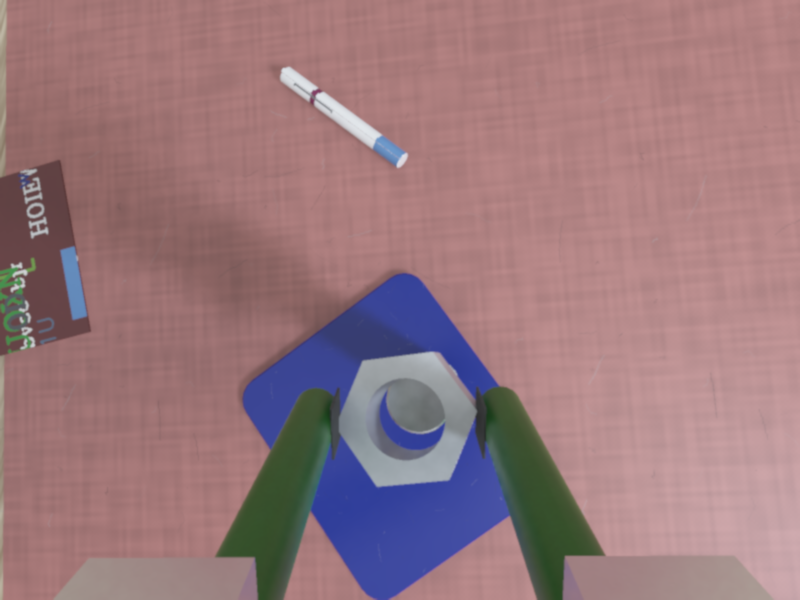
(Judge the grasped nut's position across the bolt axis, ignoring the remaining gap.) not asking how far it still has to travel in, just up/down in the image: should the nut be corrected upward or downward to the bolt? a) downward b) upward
b
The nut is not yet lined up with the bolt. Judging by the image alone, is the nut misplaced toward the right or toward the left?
Toward the left
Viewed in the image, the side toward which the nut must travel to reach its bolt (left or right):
Right
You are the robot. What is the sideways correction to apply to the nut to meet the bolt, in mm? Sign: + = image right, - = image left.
+0.9 mm
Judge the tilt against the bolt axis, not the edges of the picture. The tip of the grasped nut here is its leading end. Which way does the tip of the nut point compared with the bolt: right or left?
Right
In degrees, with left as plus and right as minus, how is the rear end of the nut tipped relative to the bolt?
+3°
